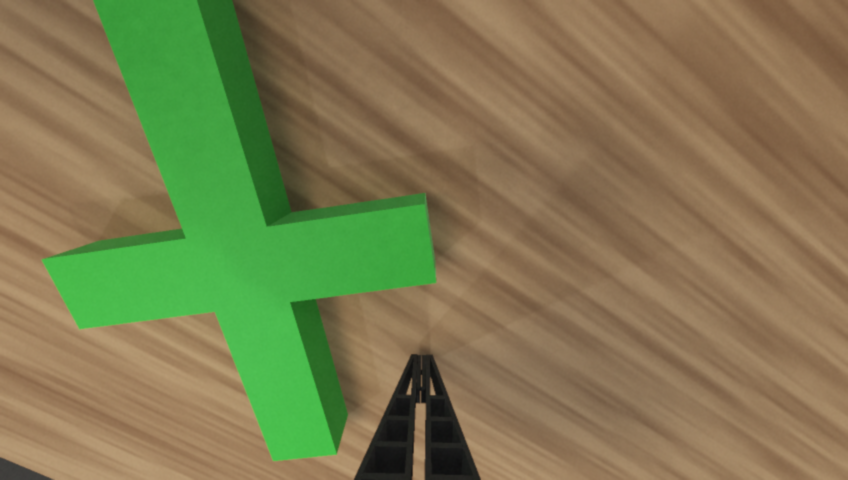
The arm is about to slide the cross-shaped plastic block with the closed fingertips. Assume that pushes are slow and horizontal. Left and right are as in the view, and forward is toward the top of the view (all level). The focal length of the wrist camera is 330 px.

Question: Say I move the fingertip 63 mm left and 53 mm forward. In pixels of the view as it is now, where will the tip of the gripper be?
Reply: (247, 238)

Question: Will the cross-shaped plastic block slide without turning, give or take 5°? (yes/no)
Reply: yes
